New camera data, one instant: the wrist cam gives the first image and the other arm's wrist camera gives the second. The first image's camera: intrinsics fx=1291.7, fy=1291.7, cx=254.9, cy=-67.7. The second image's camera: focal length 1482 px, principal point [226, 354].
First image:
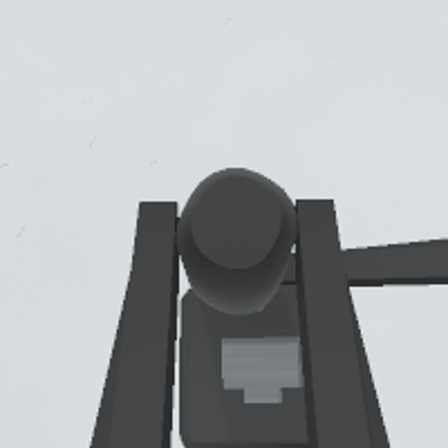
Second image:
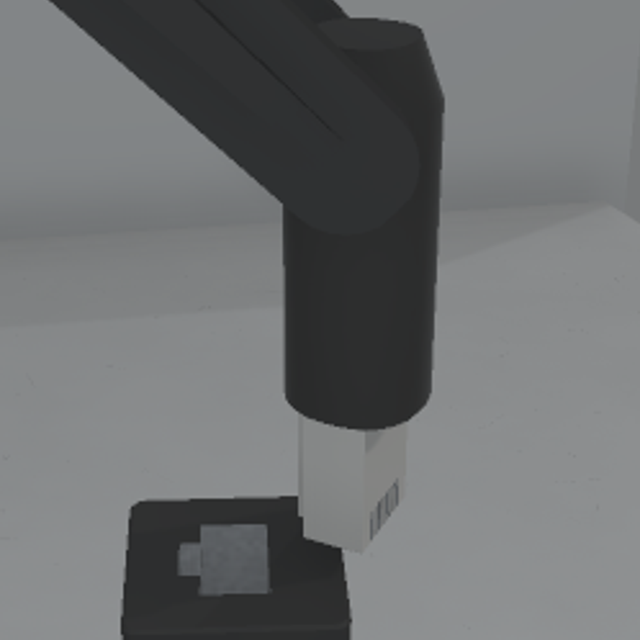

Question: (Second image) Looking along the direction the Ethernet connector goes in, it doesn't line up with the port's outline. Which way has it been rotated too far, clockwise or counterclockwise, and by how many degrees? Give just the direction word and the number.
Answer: clockwise 29

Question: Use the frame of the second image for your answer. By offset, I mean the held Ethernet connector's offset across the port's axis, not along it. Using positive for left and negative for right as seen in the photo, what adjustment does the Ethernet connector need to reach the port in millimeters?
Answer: +12.8 mm

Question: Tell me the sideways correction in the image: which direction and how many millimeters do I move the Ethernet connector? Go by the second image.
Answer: Left, 12.8 mm

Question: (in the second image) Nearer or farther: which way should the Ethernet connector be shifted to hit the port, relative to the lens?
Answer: Nearer
